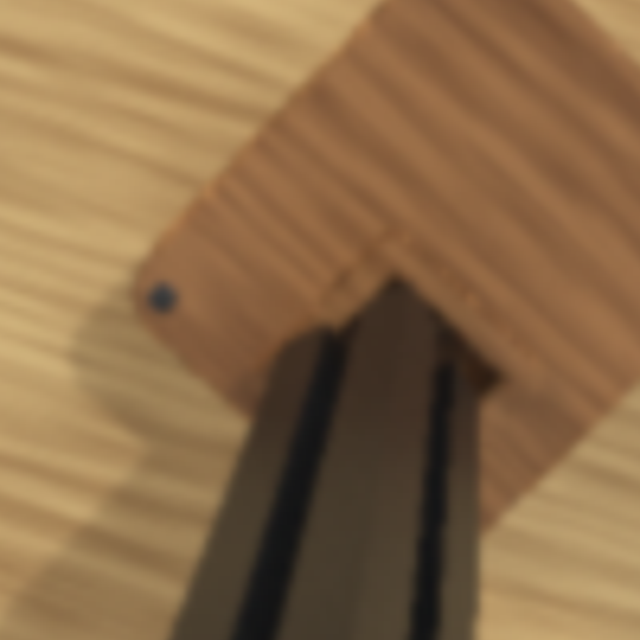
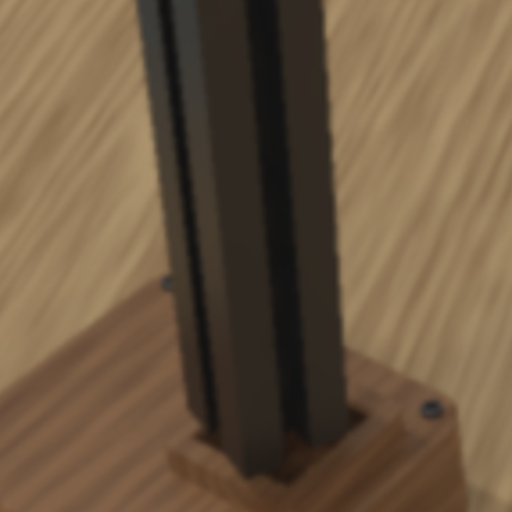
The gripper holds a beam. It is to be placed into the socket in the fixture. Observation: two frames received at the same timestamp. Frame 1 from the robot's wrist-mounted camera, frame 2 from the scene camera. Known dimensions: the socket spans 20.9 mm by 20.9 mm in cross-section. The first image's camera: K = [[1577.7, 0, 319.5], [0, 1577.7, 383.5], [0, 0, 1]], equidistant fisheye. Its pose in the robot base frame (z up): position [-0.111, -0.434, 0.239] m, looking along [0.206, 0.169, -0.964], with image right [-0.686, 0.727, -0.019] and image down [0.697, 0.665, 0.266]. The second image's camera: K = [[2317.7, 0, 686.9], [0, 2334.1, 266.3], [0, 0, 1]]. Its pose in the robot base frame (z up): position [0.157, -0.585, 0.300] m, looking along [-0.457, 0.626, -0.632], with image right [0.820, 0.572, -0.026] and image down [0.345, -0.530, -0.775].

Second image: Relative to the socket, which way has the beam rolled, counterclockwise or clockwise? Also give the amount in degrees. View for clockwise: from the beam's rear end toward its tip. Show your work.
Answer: Across its tip, its midline runs from [215, 445] to [319, 396]
Matched to the socket, that would run from [227, 455] to [307, 387]
So it's rolled about 18° clockwise
Final answer: clockwise, 18°
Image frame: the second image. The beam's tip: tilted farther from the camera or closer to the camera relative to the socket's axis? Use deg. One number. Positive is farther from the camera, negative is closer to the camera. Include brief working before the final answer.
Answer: If it were straight, the beam would be seen about 48° from end-on
It's seen about 43° from end-on
Its rear end leans 48 - 43 = 5° closer to the camera, so its tip points farther from the camera
Final answer: 5
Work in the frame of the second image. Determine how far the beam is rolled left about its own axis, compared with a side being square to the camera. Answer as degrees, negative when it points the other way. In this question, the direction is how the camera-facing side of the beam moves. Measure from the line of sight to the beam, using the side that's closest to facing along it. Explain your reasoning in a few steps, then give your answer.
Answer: Across its tip, its midline runs from [215, 445] to [319, 396]
Square to the camera, that would run from [208, 426] to [327, 414]
So it's rolled about 26° right
Final answer: -26
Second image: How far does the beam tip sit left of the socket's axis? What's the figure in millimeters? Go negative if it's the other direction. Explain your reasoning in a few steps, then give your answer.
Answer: Tip at [268, 420], socket at [283, 424]
Gap along the axis ≈ 3.4 mm
Pushed straight in, it lands at [270, 435]
Its miss has a component of 14.2 px left
Scale that way ≈ 5.92 px/mm
Offset = 14.2 / 5.92 = 2.4 mm
Final answer: 2.4
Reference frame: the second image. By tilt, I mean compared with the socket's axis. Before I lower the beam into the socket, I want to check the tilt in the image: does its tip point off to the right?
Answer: No
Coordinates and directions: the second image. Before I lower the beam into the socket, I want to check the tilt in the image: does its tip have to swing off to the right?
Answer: Yes
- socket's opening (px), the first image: [397, 383]
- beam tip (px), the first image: [381, 374]
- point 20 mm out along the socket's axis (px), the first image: [401, 425]
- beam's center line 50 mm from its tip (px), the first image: [352, 530]
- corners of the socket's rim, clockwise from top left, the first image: [395, 278], [504, 380], [398, 484], [290, 385]
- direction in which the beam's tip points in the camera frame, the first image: [0.10, -0.34, 0.94]
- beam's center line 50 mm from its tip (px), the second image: [247, 199]
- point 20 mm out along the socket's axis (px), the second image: [267, 336]
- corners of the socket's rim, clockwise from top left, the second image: [196, 436], [279, 368], [369, 412], [287, 484]
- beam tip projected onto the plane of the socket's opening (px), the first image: [380, 367]
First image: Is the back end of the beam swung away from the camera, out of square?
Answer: Yes
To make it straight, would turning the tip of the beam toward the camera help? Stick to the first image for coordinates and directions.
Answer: No
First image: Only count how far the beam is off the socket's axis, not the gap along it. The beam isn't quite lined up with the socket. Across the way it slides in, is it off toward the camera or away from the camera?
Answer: toward
